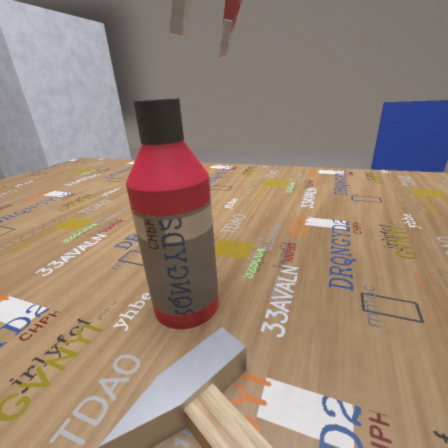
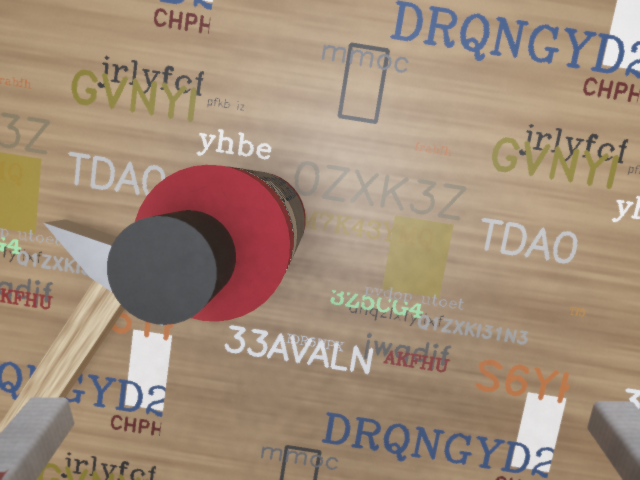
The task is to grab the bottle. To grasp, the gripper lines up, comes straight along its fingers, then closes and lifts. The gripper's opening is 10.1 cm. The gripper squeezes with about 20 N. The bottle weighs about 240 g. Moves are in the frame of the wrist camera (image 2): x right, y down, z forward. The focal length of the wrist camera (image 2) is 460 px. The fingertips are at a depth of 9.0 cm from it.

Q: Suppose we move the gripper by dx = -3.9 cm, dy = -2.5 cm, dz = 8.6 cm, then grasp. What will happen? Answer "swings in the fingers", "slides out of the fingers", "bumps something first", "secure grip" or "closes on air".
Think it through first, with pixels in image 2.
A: Open fingertips: [90, 263] and [353, 264]
Their height above the table: 10.5 cm
Way in: clear.
The fingers overlap it by 3.1 cm from their tips.
Width at the pads: 5.4 cm
Once gripped, the pads press on it about 15° from head-on.
Weight: about 240 g
Center of mass: [236, 231]
The pads can hold that.
Answer: secure grip
